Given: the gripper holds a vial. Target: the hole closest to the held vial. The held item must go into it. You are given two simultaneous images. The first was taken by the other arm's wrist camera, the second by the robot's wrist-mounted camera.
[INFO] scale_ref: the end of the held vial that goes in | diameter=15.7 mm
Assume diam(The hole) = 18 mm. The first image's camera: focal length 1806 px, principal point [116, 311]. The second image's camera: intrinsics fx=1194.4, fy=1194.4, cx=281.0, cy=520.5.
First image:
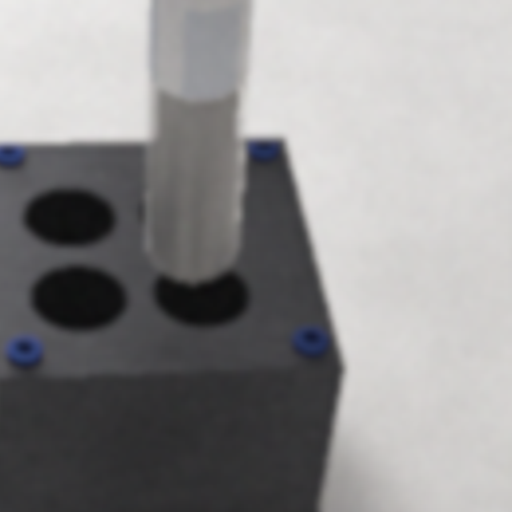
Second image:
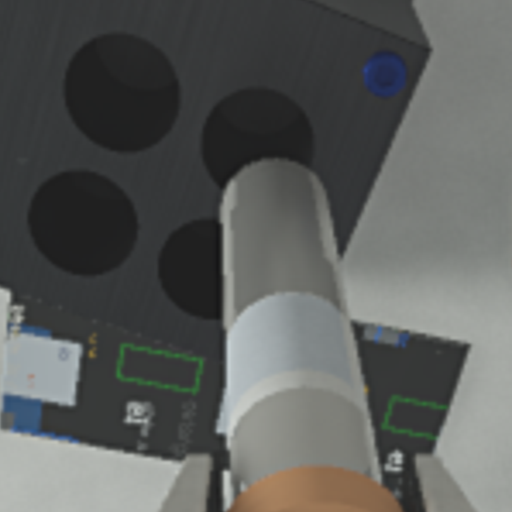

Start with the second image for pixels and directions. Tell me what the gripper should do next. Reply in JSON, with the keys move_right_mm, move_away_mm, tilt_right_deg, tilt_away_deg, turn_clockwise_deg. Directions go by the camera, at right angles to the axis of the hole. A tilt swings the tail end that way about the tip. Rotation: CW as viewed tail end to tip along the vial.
{"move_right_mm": -2.9, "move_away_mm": -4.6, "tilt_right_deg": -3, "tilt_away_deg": -5, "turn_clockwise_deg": 0}

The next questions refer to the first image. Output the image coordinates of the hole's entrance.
[201, 293]

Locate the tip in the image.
[191, 250]

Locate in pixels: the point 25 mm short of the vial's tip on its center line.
[195, 144]

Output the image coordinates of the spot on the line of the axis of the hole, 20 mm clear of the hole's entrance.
[210, 208]

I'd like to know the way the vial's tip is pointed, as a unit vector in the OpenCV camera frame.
[0.00, 0.67, 0.75]

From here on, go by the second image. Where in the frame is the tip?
[274, 206]

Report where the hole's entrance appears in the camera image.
[257, 146]

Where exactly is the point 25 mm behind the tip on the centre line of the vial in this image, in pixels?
[283, 286]

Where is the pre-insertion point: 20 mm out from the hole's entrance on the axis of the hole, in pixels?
[255, 188]

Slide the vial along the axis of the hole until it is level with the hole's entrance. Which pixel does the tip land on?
[275, 175]

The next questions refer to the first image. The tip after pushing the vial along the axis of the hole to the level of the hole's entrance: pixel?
[185, 310]

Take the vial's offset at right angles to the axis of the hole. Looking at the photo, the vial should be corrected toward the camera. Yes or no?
No

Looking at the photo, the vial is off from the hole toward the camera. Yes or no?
Yes

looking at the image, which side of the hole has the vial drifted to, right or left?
left
